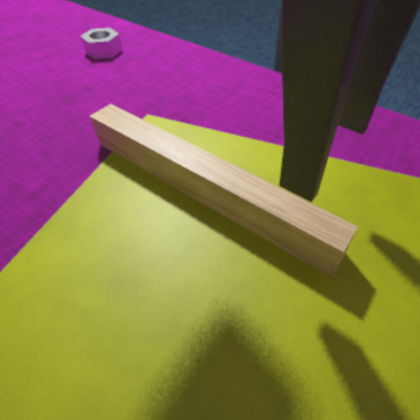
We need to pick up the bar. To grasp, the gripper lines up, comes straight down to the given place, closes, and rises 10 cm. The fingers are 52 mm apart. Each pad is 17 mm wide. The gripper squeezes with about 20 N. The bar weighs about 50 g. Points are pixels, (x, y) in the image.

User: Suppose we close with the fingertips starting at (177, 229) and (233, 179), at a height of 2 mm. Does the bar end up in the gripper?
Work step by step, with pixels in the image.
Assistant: Way in: clear.
The fingers overlap it by 22 mm from their tips.
Width at the pads: 18 mm
Once gripped, the pads press on it head-on.
Weight: about 50 g
Center of mass: (204, 177), 9 mm horizontally from the middle of where it's gripped
The pads can hold that.
Answer: Yes
